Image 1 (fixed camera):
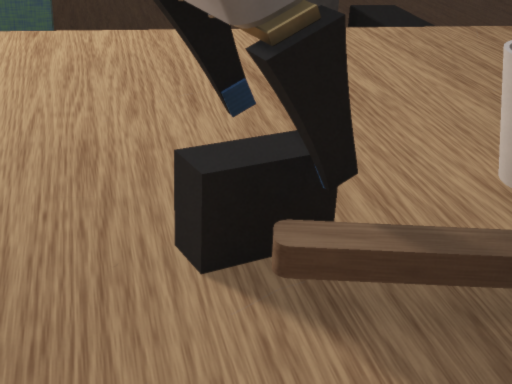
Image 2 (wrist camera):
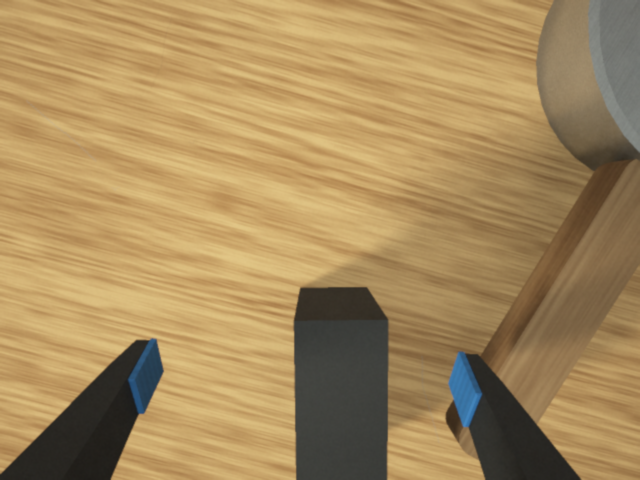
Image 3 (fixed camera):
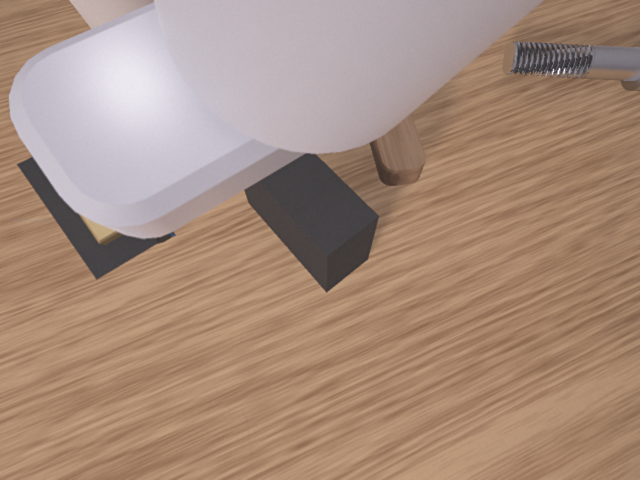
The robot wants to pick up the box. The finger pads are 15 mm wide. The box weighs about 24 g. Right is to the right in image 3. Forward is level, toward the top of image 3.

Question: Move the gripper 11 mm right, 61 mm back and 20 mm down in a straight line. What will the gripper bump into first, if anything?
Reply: The box
